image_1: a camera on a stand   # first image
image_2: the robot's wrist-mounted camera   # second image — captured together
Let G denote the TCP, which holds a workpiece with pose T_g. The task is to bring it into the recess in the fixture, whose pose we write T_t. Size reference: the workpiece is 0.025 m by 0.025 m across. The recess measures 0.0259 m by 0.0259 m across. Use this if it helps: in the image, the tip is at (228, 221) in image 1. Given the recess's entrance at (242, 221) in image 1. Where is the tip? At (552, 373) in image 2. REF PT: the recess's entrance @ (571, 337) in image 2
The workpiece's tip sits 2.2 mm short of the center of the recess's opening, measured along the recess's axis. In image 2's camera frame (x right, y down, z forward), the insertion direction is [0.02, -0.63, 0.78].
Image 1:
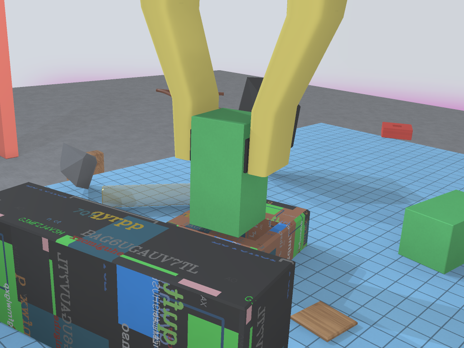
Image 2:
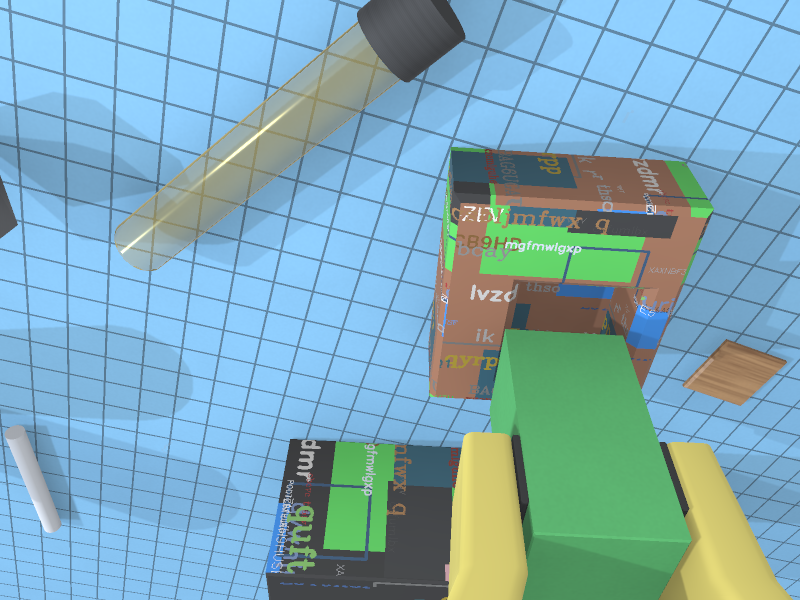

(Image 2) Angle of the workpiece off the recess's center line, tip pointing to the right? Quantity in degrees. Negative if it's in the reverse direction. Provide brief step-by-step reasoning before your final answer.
Tip at (552, 373)
30 mm back along its center line: (575, 485)
If it were straight, that would be at (576, 486)
The difference has a component of 0.4 px to the left
At about 5.38 px/mm, that's 0.4 / 5.38 = 0.1 mm
Its back end leans asin(0.1 / 30) = 0° that way
Final answer: 0

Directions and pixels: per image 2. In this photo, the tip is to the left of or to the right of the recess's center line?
left

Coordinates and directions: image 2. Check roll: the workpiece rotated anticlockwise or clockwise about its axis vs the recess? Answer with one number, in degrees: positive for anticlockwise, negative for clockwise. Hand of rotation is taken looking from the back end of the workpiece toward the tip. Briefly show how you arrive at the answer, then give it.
Across its tip, its midline runs from (496, 370) to (608, 376)
Matched to the recess, that would run from (496, 370) to (608, 376)
So it's rolled about 0°
Final answer: 0

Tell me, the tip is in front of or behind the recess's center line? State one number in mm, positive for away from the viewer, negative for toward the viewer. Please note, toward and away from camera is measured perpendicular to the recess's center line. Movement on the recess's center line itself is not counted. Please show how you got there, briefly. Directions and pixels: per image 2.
Image 2: tip at (552, 373), recess at (571, 337)
Image 1: tip at (228, 221), recess at (242, 221)
Let g be the gap along the axis, d the offset away from image 2's camera, and s the offset to the right in image 2
s ≈ -5.5 mm
In image 2 it looks 6.8 mm out along the axis: 0.69 g + 0.72 d + 0.02 s = 6.8
In image 1 it looks -0.6 mm out along the axis: 0.92 g - 0.4 d - 0.05 s = -0.6
Solving: g = 2.3 mm, d = 7.4 mm
Final answer: 7.4
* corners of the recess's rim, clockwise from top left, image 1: (203, 223), (232, 206), (279, 218), (253, 238)
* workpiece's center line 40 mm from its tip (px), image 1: (231, 135)
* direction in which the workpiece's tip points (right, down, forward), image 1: [-0.04, 0.95, 0.31]
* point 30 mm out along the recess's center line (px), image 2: (598, 447)
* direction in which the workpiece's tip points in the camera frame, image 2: [0.03, -0.63, 0.78]
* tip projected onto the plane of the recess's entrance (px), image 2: (551, 366)
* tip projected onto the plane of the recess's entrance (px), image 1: (227, 226)

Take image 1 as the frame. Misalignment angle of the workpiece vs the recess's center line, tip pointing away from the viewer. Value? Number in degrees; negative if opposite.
0
